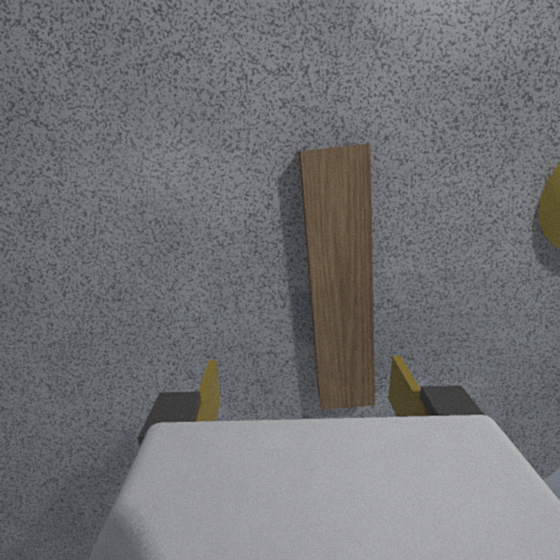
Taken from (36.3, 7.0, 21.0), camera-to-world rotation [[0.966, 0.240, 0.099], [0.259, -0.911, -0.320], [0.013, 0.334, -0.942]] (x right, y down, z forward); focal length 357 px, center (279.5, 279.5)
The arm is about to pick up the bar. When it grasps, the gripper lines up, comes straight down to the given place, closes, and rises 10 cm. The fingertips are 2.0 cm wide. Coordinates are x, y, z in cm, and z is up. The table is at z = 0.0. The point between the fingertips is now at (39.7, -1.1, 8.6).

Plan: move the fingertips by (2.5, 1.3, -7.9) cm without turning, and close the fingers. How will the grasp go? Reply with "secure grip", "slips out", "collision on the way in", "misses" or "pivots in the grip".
secure grip

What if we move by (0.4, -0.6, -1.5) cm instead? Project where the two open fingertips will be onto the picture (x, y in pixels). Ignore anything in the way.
(229, 373) and (383, 369)

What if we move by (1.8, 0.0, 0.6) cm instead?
(261, 399) and (437, 395)

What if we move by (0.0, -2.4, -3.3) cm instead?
(218, 381) and (353, 378)

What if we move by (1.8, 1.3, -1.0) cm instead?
(270, 349) and (433, 345)

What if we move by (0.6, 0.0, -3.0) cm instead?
(240, 346) and (383, 343)

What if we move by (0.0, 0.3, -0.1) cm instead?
(220, 372) and (391, 368)

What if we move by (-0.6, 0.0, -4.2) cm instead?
(220, 329) and (355, 326)

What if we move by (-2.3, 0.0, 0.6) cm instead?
(159, 377) and (339, 372)
